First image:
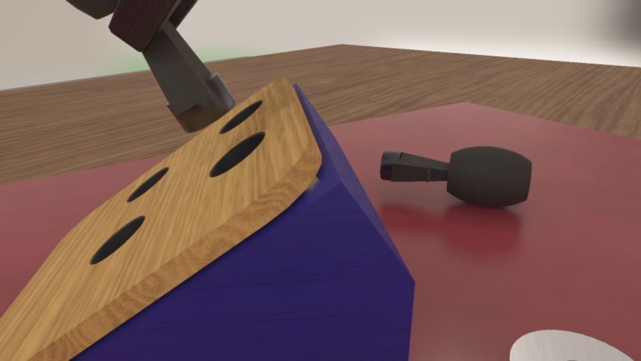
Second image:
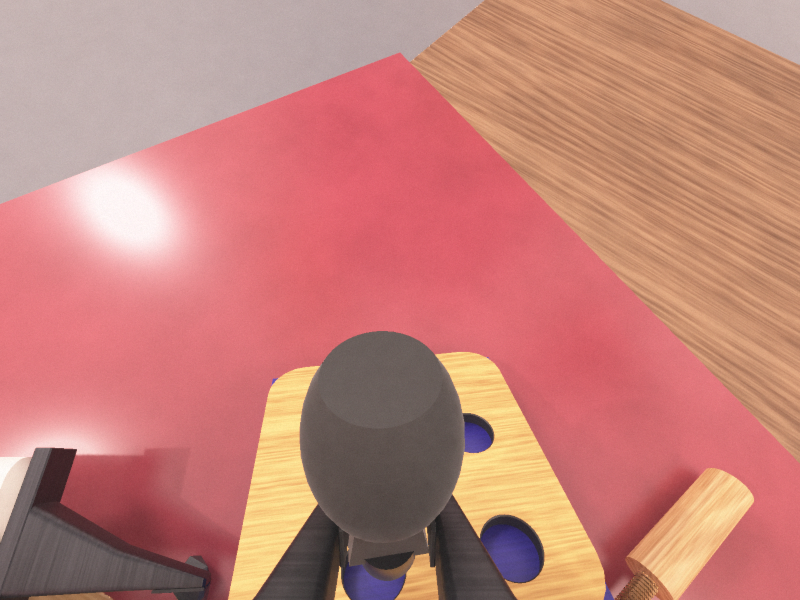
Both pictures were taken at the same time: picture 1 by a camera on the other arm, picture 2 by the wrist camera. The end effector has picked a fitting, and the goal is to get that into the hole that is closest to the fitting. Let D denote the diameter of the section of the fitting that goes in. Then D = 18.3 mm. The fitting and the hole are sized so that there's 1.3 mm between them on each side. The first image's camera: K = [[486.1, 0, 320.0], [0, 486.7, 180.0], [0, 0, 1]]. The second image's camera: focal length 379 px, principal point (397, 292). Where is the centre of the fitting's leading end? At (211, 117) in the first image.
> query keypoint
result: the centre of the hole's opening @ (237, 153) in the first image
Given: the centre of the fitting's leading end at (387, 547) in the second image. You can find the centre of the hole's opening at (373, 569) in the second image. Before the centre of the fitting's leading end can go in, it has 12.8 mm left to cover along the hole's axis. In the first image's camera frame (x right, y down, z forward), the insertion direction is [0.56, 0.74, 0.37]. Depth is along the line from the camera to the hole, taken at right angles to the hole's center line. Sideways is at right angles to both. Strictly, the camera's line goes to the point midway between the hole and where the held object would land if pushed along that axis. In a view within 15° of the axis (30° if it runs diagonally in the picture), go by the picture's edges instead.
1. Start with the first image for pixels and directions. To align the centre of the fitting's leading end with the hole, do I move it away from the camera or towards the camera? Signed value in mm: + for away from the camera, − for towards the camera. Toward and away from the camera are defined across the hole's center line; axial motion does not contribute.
-4.7
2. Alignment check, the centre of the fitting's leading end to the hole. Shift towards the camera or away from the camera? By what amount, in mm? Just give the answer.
4.7 mm towards
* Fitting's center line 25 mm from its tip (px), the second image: (386, 512)
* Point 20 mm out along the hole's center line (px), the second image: (371, 538)
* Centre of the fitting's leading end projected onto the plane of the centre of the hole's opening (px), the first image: (237, 149)
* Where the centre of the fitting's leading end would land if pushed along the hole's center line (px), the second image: (388, 566)
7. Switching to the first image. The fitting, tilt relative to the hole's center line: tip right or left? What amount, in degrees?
6 deg left
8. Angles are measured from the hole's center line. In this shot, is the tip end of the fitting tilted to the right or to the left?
It's tilted to the left.
